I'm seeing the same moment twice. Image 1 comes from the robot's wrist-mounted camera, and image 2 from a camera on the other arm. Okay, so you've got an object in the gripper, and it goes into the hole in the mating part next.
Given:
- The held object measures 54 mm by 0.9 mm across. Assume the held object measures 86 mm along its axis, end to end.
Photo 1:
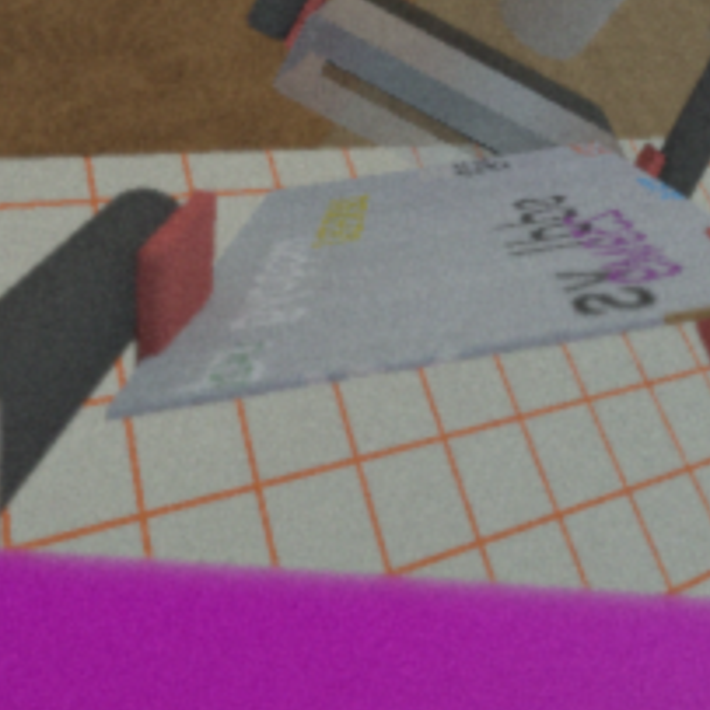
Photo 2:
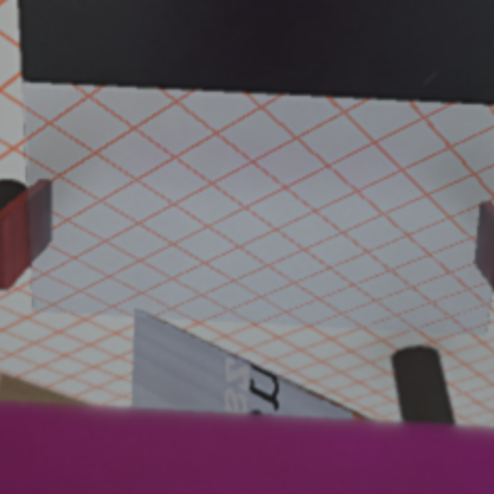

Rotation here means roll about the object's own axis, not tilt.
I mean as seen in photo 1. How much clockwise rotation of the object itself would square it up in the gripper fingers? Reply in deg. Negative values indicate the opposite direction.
+12

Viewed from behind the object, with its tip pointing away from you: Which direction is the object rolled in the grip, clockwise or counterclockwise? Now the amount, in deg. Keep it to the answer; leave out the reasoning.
counterclockwise, 12 degrees
